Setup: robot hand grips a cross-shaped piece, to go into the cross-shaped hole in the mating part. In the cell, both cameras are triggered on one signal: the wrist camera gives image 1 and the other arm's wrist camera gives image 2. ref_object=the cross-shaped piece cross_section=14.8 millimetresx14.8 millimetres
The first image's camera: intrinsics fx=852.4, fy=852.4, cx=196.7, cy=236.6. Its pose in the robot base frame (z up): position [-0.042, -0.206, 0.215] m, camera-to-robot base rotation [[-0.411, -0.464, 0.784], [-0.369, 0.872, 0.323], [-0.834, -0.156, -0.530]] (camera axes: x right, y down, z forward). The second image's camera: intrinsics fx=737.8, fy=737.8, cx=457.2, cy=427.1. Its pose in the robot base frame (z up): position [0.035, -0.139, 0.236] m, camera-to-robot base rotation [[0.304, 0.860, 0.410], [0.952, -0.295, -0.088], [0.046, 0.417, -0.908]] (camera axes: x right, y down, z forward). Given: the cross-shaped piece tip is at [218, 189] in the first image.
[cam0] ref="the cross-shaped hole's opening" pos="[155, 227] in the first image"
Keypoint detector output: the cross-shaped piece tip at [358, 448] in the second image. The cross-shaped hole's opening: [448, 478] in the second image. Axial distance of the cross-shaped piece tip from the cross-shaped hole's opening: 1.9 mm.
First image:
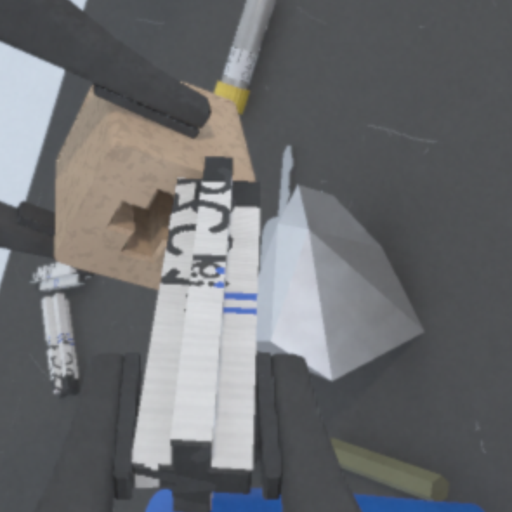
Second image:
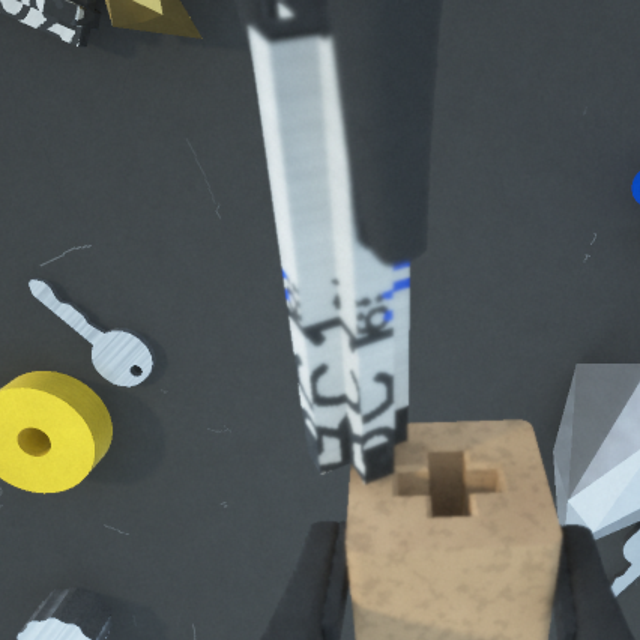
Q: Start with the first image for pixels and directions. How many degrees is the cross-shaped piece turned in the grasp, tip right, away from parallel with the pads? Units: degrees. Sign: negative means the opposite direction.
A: 4
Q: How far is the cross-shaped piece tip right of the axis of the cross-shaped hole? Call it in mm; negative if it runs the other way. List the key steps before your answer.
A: Tip at [218, 189], cross-shaped hole at [155, 227]
Gap along the axis ≈ 1.9 mm
Pushed straight in, it lands at [217, 183]
Its miss has a component of 67.9 px right
Scale that way ≈ 5.41 px/mm
Offset = 67.9 / 5.41 = 12.6 mm
=> 12.6
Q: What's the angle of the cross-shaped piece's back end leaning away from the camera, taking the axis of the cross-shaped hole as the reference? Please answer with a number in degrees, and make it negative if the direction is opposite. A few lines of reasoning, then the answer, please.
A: If it were straight, the cross-shaped piece would be seen about 40° from end-on
It's seen about 35° from end-on
Its back end leans 40 - 35 = 5° closer to the camera, so its tip points farther from the camera
=> -5
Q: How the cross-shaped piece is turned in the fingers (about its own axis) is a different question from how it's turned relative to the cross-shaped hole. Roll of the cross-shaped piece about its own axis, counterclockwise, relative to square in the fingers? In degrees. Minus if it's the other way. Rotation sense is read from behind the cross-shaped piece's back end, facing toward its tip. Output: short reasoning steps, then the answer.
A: Across its tip, its midline runs from [180, 187] to [257, 191]
Square in the fingers, that would run from [180, 187] to [257, 191]
So it's rolled about 0°
=> 0
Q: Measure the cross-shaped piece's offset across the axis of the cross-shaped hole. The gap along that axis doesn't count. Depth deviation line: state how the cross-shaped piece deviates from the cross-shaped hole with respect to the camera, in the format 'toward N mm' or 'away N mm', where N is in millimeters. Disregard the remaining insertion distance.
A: toward 8.2 mm
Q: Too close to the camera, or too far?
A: Too close.
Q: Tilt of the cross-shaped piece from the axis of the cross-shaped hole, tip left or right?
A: Right
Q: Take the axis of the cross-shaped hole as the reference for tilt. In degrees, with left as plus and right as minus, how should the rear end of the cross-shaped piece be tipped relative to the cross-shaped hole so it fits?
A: -10°
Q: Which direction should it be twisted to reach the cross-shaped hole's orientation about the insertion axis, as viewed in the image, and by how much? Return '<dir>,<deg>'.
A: clockwise,27
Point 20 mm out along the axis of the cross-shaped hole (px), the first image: [164, 304]
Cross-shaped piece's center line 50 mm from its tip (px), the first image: [198, 404]
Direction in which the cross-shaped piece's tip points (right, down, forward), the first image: [0.07, -0.62, 0.78]
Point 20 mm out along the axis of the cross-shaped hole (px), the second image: [449, 366]
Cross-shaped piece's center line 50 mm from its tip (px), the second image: [339, 141]
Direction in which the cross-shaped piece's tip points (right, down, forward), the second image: [-0.06, 0.68, 0.73]
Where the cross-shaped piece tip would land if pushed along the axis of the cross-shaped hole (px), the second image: [359, 457]
